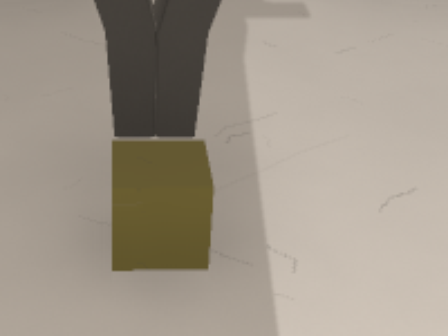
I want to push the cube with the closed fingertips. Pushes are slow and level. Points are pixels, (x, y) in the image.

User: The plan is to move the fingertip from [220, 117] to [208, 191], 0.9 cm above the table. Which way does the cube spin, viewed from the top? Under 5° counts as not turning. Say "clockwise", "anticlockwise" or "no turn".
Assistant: clockwise
